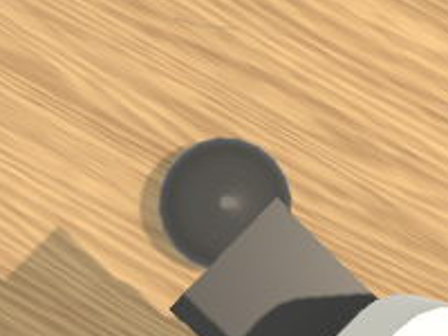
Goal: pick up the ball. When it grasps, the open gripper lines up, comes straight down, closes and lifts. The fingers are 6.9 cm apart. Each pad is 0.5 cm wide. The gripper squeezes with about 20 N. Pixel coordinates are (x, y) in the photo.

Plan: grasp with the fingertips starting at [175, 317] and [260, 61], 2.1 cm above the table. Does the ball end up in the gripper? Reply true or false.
true
